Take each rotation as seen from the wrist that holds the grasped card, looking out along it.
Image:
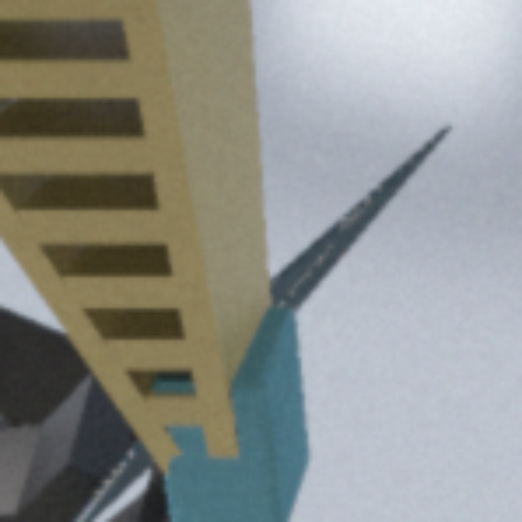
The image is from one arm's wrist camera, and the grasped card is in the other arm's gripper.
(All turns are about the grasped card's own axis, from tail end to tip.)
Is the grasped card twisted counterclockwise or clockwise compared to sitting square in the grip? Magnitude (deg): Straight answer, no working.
26° counterclockwise

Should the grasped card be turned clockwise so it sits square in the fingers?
Yes
